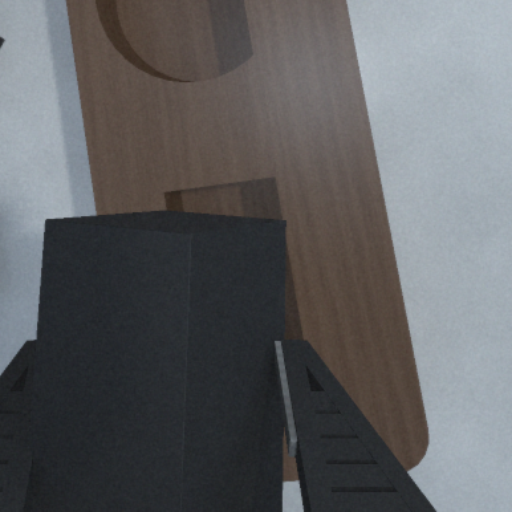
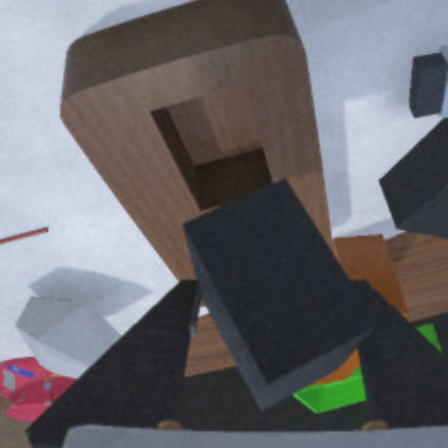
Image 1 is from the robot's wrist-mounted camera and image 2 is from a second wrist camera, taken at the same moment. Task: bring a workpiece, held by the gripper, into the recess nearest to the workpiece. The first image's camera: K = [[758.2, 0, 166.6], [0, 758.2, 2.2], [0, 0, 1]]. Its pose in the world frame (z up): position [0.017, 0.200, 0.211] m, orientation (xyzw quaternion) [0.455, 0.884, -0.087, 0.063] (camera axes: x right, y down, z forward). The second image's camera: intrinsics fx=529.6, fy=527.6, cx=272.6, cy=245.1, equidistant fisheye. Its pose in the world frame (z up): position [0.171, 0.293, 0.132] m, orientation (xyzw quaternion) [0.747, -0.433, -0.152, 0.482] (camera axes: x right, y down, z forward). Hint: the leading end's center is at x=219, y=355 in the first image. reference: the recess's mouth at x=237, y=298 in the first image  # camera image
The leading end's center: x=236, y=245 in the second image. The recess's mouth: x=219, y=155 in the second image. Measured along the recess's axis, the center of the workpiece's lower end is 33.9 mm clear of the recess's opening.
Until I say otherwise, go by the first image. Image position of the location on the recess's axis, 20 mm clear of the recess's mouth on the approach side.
x=227, y=325
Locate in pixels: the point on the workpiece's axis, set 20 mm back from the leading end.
x=170, y=379
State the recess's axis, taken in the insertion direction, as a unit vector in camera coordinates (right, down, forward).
[0.19, 0.10, 0.98]
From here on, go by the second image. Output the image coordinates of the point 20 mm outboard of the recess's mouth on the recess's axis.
x=228, y=207
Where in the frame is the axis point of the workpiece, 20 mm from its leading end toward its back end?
x=271, y=307
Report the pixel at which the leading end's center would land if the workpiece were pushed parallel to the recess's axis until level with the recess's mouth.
x=219, y=152
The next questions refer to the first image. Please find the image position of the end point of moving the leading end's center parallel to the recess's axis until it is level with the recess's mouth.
x=236, y=304
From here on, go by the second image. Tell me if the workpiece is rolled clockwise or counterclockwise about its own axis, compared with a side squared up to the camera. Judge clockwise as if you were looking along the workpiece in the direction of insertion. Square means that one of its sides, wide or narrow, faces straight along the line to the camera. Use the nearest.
clockwise
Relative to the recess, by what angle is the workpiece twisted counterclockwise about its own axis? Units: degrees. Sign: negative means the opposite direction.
-10
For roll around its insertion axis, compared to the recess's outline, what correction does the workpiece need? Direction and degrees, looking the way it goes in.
Counterclockwise 10°
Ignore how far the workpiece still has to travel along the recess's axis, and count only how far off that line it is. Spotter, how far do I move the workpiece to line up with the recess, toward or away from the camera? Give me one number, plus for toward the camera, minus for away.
-1.4 mm
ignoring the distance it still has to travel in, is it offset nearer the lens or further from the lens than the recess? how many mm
nearer the lens, 1.4 mm
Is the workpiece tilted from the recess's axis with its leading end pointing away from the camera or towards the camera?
towards
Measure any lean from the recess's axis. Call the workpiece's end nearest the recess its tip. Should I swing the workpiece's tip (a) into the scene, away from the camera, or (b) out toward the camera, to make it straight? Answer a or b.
a
